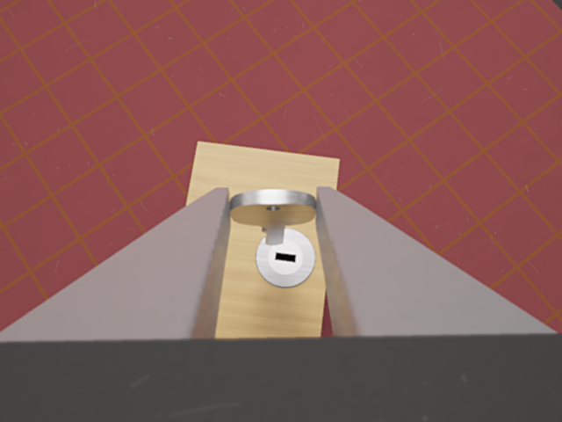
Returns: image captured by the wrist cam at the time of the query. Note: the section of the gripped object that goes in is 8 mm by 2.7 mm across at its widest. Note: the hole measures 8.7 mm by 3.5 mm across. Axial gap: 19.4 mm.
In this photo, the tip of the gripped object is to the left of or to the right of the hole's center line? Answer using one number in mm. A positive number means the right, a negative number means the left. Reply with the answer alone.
-5.2
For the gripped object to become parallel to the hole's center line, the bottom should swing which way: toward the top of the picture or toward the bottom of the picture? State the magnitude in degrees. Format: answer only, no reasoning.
1° up
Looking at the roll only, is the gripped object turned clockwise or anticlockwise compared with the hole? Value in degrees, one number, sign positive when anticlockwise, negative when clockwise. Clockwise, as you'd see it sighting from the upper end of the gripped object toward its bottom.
+8
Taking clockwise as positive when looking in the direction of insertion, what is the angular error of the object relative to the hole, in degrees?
-8°
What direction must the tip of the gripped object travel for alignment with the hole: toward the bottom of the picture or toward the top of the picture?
down
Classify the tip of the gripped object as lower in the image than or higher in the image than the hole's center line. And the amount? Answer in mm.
2.4 mm higher
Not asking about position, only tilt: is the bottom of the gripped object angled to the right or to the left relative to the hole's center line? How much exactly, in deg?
1° left
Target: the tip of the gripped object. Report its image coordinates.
(272, 242)
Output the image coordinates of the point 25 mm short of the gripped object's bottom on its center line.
(272, 225)
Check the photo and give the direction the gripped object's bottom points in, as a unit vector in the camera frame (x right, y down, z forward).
[-0.02, 0.28, 0.96]
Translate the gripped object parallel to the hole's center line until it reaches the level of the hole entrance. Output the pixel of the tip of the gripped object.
(272, 251)
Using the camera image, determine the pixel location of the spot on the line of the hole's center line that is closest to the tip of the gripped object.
(286, 248)
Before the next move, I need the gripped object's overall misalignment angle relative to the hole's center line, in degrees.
1
